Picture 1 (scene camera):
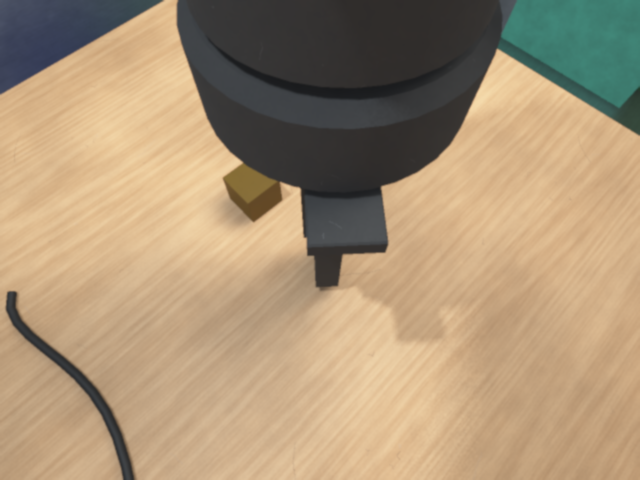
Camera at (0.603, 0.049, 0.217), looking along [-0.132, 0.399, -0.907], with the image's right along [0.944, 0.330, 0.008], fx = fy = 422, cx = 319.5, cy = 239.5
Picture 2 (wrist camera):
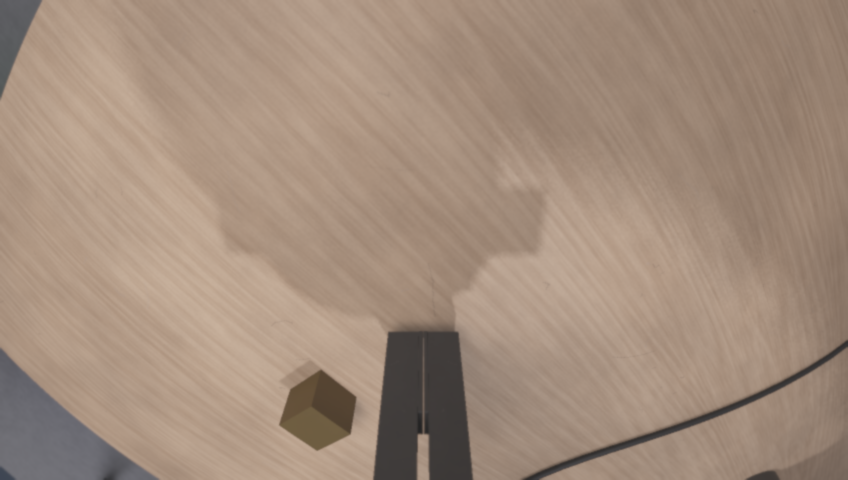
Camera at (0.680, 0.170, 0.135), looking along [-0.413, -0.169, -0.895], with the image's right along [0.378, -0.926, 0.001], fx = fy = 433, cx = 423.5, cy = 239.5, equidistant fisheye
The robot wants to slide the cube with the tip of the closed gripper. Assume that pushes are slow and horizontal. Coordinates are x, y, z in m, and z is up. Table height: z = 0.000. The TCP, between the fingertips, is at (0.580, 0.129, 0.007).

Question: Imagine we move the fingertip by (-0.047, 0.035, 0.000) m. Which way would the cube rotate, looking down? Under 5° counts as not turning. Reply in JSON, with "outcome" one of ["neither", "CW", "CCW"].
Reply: {"outcome": "CCW"}

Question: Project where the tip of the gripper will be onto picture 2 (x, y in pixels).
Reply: (307, 391)

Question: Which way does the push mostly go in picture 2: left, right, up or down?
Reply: left

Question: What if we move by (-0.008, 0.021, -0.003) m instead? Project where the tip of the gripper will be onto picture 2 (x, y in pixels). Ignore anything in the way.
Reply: (366, 335)

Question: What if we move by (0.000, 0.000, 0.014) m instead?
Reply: (423, 367)

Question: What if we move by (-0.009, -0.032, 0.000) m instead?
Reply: (487, 378)
